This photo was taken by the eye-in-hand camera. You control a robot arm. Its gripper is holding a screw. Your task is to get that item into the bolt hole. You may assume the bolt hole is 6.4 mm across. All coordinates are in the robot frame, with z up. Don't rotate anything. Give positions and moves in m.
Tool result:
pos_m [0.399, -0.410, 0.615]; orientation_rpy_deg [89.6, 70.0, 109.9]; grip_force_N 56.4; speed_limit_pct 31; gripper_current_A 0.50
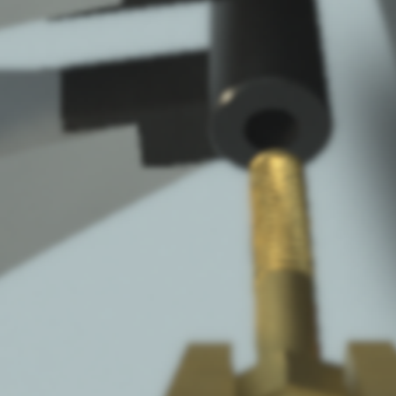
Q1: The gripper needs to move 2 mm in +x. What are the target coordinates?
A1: [0.401, -0.410, 0.615]

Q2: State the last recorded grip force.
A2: 56.4 N
